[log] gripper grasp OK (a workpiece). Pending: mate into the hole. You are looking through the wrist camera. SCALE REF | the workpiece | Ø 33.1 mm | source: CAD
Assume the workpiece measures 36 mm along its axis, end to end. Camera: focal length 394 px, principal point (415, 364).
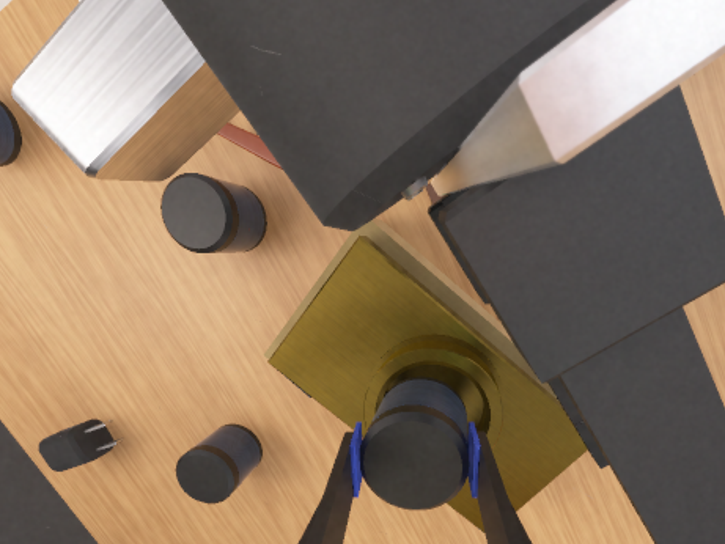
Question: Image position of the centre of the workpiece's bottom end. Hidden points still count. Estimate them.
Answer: (423, 416)
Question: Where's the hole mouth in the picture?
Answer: (431, 416)
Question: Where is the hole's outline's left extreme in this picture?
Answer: (380, 406)
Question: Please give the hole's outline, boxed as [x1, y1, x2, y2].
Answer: [380, 366, 485, 462]
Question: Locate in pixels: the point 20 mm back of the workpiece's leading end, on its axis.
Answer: (417, 441)
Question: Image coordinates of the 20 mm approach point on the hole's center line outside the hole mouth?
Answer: (427, 440)
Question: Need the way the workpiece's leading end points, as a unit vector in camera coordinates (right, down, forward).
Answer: [0.11, -0.28, 0.95]
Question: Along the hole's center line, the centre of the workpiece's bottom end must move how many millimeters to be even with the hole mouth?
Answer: 2 mm
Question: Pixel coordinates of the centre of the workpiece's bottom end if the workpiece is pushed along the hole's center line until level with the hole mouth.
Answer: (423, 414)
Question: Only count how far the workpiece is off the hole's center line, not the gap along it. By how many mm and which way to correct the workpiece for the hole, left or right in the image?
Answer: 3 mm right
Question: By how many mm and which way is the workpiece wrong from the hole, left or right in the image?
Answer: 3 mm left
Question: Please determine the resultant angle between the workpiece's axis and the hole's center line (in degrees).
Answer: 0
